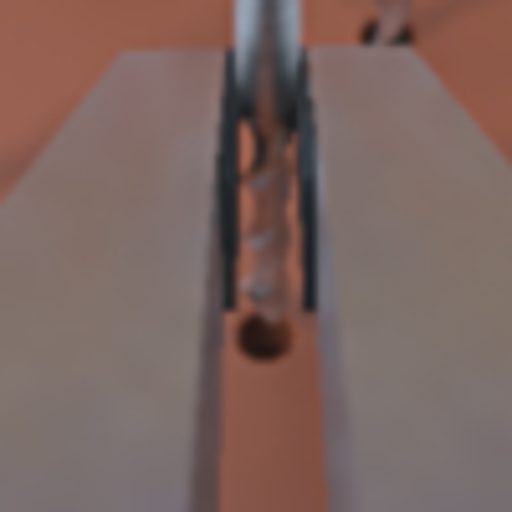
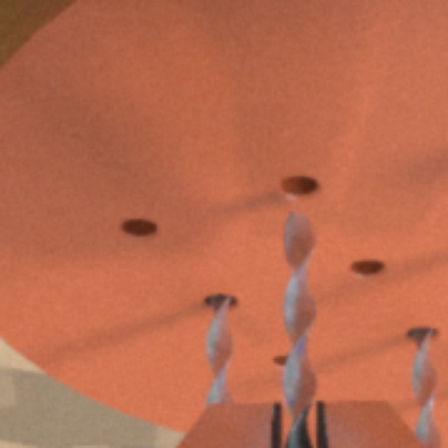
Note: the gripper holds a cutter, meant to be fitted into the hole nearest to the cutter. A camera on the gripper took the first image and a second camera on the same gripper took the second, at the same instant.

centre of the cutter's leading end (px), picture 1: (264, 302)
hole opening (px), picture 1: (265, 333)
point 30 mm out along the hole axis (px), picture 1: (259, 76)
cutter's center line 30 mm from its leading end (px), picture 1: (267, 78)
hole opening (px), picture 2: (299, 188)
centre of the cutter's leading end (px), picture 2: (299, 219)
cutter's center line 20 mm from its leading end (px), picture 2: (300, 402)
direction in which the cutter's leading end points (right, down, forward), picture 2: [0.00, -0.89, 0.45]
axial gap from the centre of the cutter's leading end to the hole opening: 3.1 mm
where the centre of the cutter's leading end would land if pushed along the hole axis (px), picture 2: (299, 191)
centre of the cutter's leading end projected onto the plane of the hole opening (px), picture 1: (264, 325)

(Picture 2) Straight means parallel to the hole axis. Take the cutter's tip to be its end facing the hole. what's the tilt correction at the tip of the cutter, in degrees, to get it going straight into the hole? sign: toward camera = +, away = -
+5.4°

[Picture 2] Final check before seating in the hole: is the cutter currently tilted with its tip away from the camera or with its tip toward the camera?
It is tilted with its tip 5.4° away from the camera.

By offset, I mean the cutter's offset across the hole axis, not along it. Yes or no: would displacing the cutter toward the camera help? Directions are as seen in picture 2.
Yes

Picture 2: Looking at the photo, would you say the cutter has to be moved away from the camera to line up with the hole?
No
